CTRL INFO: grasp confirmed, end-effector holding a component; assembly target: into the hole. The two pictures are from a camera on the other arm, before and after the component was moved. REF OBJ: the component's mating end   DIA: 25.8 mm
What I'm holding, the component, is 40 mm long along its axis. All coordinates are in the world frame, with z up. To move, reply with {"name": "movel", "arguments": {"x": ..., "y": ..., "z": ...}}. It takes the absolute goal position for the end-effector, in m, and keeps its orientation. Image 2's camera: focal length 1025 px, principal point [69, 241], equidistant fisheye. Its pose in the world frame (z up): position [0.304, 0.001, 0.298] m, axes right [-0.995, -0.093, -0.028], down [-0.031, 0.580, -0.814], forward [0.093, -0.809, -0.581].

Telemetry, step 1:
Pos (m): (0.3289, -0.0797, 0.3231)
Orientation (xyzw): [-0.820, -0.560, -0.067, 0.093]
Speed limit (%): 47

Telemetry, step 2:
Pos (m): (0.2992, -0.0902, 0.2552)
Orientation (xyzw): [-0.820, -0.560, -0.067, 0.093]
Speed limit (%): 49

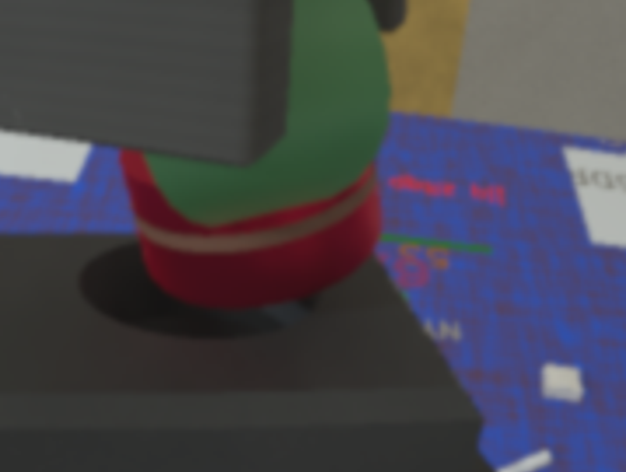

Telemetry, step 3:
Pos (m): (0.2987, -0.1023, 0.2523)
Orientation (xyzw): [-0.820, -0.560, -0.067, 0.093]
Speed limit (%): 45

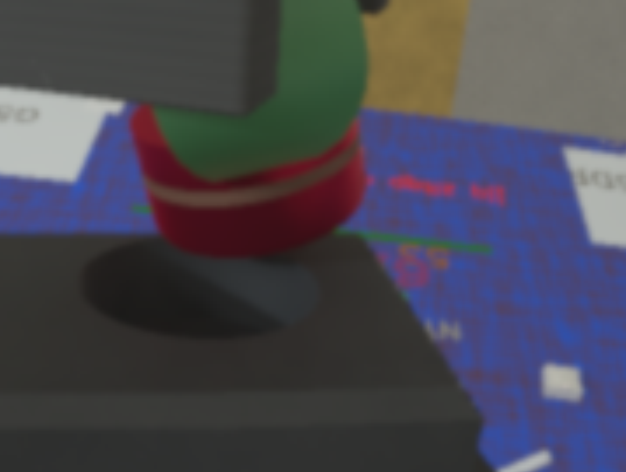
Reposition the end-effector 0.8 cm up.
{"name": "movel", "arguments": {"x": 0.2987, "y": -0.1023, "z": 0.2603}}

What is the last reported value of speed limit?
45%
